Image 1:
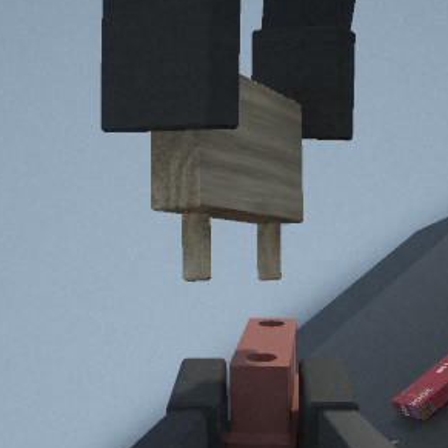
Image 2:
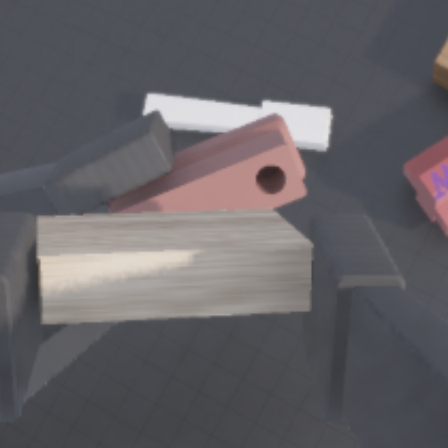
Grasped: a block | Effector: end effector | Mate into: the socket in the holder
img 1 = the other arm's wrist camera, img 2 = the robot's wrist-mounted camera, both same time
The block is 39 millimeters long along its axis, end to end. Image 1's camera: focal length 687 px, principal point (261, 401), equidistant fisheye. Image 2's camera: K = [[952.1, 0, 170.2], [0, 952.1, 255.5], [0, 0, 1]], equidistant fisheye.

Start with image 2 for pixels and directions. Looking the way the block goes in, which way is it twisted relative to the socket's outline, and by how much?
Clockwise, 23°

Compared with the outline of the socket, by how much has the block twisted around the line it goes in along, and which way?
Clockwise, 23°.

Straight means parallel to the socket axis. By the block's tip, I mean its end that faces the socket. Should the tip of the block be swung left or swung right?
It should be swung right.

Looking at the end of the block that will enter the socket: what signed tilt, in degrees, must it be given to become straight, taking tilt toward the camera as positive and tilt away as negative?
6°

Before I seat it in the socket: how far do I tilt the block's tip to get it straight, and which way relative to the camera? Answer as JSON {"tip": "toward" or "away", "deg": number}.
{"tip": "toward", "deg": 6}

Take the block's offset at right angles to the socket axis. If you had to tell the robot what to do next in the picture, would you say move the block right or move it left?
I'd say move it right.
